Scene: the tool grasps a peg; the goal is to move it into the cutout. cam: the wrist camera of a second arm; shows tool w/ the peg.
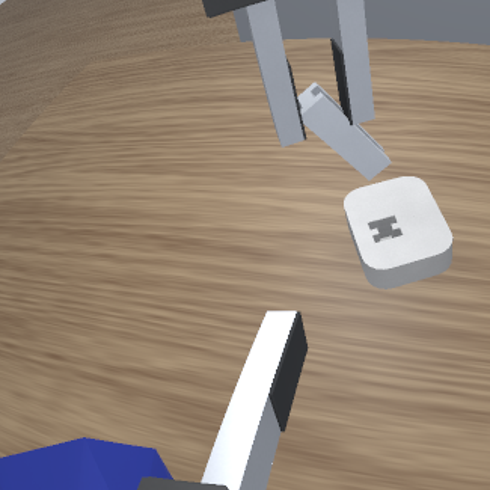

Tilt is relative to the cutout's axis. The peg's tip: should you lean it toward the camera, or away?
toward
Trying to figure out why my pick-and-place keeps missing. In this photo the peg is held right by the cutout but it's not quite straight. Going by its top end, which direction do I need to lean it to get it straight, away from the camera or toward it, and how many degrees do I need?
Away from the camera, 8°
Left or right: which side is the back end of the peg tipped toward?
Left
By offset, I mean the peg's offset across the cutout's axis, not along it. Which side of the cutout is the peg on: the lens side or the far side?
the far side
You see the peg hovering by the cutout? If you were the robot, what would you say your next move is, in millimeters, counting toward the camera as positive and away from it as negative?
+2 mm
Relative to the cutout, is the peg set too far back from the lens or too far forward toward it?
Too far back from the lens, 2 mm.
